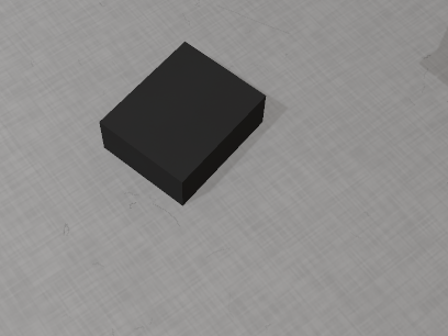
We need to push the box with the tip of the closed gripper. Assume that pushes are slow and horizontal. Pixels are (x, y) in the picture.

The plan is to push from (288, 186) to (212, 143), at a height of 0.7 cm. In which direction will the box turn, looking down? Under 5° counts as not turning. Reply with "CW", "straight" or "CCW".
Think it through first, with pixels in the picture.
In the picture, it goes mostly left.
The center of mass is at (183, 121). Projected to the push's height, it's at (183, 126).
The push's line passes through the center of mass.
Pushing left, through the center of mass, slides it with almost no turn.
Answer: straight
